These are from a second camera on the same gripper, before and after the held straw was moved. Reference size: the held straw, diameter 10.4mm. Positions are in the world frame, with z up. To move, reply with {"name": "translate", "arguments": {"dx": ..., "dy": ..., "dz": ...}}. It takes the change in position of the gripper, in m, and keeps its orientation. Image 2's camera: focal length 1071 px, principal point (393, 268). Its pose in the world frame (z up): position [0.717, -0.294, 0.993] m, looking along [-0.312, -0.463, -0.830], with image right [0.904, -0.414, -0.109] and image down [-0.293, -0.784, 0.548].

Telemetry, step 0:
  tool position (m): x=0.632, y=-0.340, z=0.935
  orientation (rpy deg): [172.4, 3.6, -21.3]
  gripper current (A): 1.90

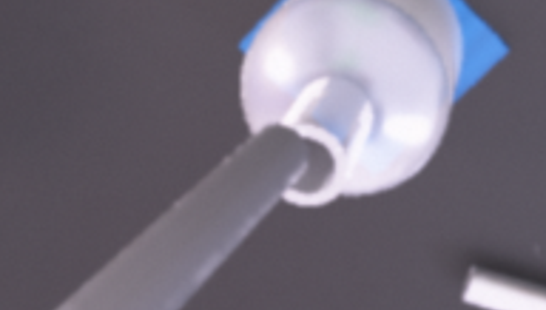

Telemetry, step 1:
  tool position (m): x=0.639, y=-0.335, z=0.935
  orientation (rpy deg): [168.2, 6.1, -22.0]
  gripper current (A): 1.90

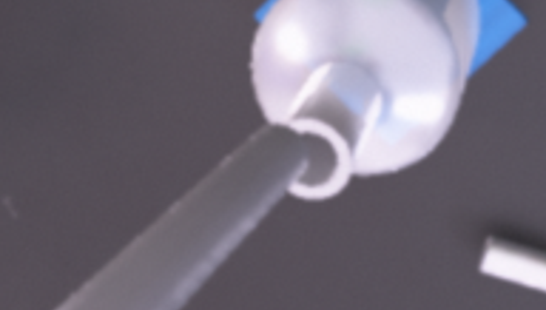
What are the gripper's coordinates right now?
x=0.639, y=-0.335, z=0.935
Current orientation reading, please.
[168.2, 6.1, -22.0]
